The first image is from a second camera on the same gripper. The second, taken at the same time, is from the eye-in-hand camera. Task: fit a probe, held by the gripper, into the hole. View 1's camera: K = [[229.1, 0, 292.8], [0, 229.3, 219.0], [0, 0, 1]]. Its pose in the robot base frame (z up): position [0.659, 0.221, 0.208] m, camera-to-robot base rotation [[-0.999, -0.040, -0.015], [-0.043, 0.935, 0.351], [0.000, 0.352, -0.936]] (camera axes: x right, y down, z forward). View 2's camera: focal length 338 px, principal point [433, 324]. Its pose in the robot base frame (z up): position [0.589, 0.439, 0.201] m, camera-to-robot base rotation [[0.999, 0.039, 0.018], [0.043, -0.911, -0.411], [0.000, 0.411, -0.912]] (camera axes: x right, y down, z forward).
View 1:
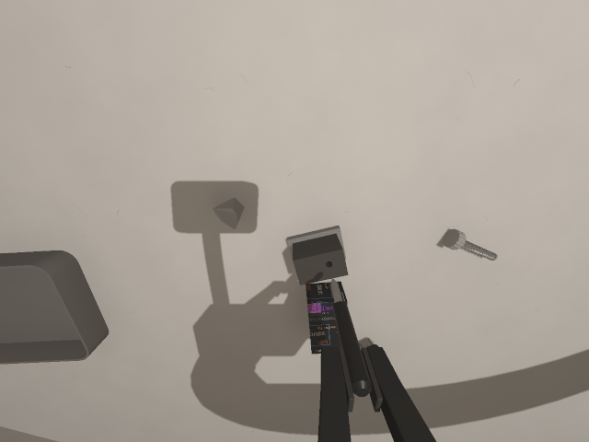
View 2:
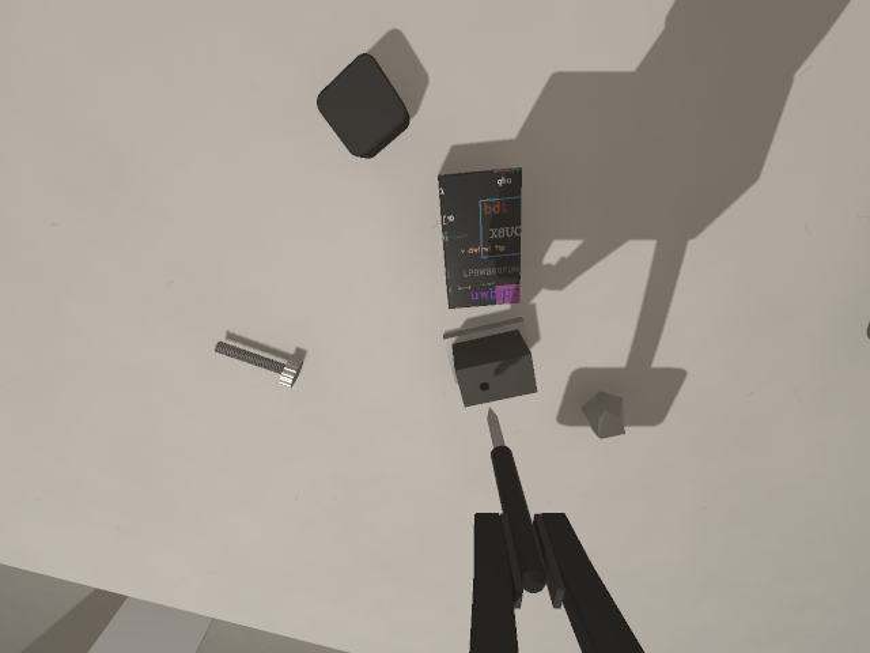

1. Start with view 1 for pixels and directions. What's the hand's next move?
It's lined up and straight, so push it straight in.

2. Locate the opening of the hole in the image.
[328, 264]

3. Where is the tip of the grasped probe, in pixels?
[332, 278]

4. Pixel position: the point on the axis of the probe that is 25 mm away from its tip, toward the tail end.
[338, 299]

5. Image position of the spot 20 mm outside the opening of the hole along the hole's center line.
[332, 278]

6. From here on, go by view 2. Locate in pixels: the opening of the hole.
[484, 386]

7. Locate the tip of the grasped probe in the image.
[489, 408]

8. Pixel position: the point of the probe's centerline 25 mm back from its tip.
[498, 442]

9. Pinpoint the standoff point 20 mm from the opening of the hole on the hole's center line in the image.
[489, 408]

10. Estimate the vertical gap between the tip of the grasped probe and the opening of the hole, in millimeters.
19.8

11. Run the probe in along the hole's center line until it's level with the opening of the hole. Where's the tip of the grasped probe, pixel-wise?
[484, 386]

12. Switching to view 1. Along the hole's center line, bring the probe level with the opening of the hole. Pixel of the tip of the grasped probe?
[328, 264]

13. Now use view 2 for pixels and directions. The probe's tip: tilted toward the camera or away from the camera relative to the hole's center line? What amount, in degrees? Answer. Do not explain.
0°
